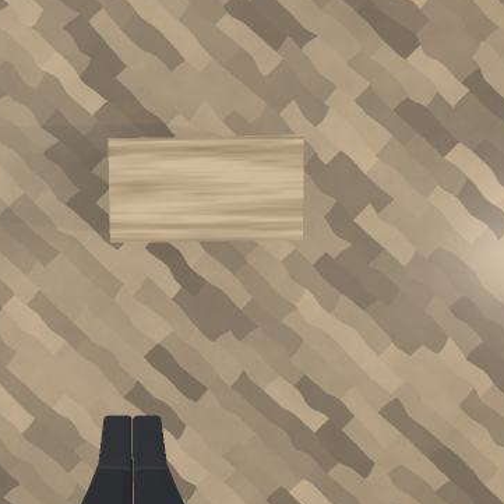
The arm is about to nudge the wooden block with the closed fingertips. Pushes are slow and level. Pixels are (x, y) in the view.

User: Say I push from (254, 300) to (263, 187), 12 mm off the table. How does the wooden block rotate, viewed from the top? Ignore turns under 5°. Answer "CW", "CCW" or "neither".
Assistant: CCW
